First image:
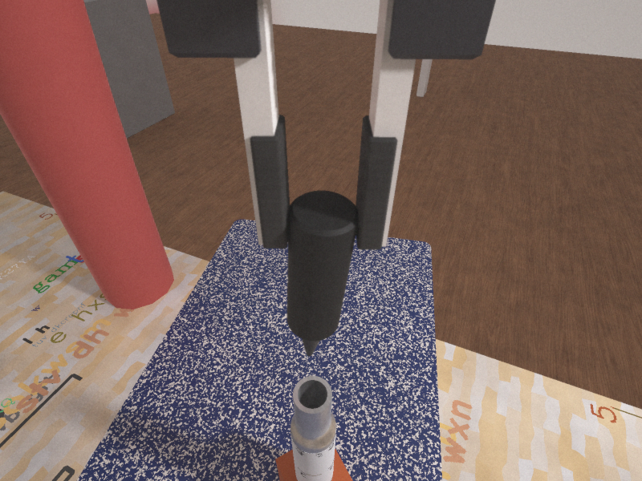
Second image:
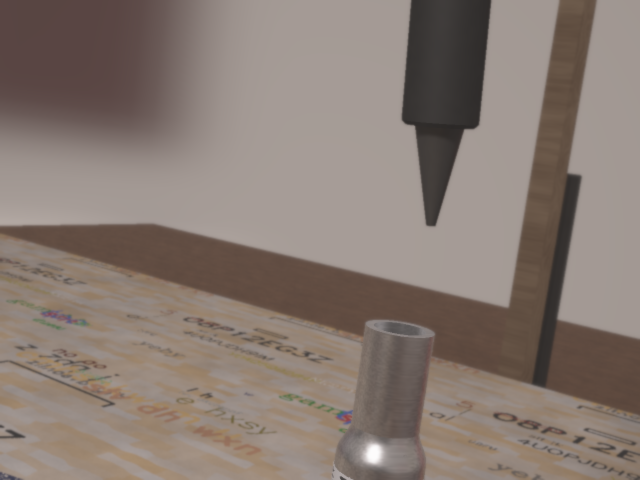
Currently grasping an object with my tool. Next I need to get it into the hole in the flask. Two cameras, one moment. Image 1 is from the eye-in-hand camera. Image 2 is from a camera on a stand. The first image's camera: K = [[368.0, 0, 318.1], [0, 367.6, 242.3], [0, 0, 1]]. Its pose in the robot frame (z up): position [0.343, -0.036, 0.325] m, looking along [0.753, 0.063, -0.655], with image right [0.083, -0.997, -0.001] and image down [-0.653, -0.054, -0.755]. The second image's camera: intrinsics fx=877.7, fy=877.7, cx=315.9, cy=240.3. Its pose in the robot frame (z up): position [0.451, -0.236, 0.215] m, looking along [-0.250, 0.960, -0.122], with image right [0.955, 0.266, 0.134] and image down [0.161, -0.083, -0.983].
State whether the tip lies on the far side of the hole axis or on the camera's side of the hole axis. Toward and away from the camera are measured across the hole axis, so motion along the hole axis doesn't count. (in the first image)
Far side
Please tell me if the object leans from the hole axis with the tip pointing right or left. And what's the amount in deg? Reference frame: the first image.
Left, 4°
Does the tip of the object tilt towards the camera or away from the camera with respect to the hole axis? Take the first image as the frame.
Away
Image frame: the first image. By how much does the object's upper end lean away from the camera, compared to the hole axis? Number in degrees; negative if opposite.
-3
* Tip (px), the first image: (309, 353)
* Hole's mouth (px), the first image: (312, 393)
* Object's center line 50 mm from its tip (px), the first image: (318, 270)
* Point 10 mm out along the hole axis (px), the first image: (312, 382)
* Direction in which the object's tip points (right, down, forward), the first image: [-0.07, 0.71, 0.70]
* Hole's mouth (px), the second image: (400, 328)
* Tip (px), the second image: (430, 225)
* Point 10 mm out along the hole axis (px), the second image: (406, 288)
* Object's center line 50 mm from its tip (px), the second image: (449, 11)
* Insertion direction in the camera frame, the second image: [-0.13, 0.98, 0.12]
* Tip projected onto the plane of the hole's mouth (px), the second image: (414, 330)
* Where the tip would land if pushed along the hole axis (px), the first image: (310, 386)
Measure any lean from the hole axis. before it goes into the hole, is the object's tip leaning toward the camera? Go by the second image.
no
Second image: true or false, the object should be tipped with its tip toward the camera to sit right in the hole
true
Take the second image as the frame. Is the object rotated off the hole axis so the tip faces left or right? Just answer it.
Right
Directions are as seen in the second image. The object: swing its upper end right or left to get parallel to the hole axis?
Right
